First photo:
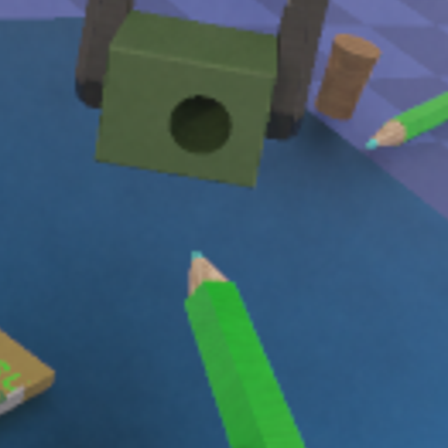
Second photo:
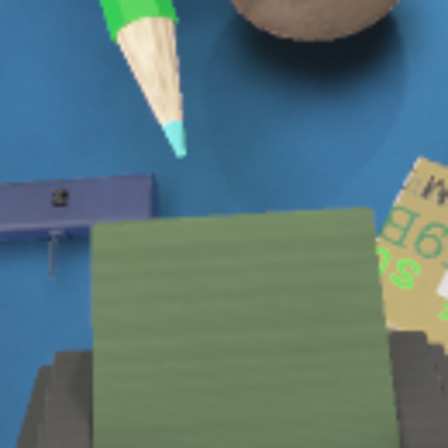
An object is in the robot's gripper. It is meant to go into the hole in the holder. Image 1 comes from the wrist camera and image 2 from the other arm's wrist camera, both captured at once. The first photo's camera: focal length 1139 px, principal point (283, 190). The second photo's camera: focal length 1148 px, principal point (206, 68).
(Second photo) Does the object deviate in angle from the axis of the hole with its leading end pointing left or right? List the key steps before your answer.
Leading end at (182, 156)
20 mm back along its center line: (147, 41)
If it were straight, that would be at (177, 37)
The difference has a component of 29.2 px left
At about 6.32 px/mm, that's 29.2 / 6.32 = 4.6 mm
Its tail end leans asin(4.6 / 20) = 13° that way, so its leading end points right
So: Right
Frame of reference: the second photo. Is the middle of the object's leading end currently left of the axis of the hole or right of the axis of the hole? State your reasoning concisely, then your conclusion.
Leading end at (182, 156), hole at (206, 244)
Gap along the axis ≈ 19.1 mm
Pushed straight in, it lands at (187, 281)
Its miss has a component of 19.9 px left
Scale that way ≈ 7.31 px/mm
Offset = 19.9 / 7.31 = 2.7 mm
So: Left
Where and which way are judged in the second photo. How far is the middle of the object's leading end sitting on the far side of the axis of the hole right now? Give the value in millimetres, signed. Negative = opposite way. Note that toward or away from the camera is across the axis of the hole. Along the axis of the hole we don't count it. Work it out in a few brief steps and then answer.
The second photo: leading end at (182, 156), hole at (206, 244)
The first photo: leading end at (194, 253), hole at (200, 125)
Let g be the gap along the axis, d the offset away from the second photo's camera, and s the offset to the right in the second photo
s ≈ -2.7 mm
In the second photo it looks 13.2 mm out along the axis: 0.96 g - 0.27 d = 13.2
In the first photo it looks 24.3 mm out along the axis: 0.32 g + 0.94 d + 0.1 s = 24.3
Solving: g = 19.3 mm, d = 19.6 mm
So: 19.6
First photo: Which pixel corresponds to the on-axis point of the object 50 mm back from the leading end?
(246, 388)
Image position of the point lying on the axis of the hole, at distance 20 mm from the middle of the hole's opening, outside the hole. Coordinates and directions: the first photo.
(192, 158)
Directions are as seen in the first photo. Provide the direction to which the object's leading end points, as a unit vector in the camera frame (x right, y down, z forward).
[-0.23, -0.36, 0.90]
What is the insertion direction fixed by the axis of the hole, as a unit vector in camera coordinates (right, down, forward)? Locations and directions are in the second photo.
[0.05, 0.91, -0.41]
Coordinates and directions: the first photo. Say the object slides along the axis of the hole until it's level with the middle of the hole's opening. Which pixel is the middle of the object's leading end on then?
(202, 215)
